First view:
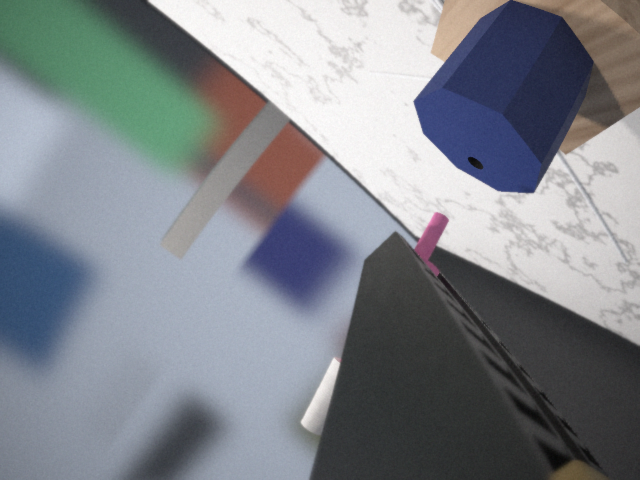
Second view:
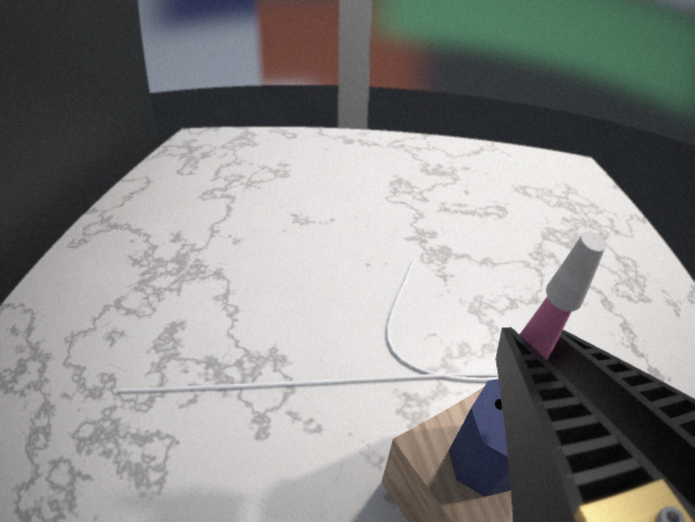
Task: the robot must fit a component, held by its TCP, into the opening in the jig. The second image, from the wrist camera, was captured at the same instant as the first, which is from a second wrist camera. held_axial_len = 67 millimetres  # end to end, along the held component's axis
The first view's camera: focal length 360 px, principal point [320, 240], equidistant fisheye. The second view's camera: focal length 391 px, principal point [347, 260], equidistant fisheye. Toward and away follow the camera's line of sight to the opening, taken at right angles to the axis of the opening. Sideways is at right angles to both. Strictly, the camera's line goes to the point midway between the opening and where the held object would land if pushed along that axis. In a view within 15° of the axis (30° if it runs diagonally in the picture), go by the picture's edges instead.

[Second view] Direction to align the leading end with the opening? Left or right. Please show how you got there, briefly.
Leading end at [513, 376], opening at [500, 404]
Gap along the axis ≈ 18.7 mm
Pushed straight in, it lands at [497, 404]
Its miss has a component of 2.9 px left
Scale that way ≈ 2.46 px/mm
Offset = 2.9 / 2.46 = 1.2 mm
=> Right
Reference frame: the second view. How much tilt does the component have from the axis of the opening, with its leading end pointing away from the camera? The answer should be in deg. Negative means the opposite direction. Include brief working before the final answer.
If it were straight, the component would be seen about 41° from end-on
It's seen about 33° from end-on
Its rear end leans 41 - 33 = 8° closer to the camera, so its leading end points farther from the camera
=> 8
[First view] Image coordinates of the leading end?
[441, 216]
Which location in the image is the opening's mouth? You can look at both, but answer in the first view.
[475, 163]
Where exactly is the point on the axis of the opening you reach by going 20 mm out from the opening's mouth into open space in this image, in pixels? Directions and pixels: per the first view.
[437, 217]
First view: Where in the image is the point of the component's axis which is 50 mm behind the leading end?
[346, 377]
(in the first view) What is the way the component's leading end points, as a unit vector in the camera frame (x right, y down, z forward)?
[0.53, -0.84, 0.13]
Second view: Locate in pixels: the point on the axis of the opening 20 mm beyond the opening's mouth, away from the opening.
[517, 375]
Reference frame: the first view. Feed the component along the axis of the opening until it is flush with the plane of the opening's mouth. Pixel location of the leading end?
[477, 166]
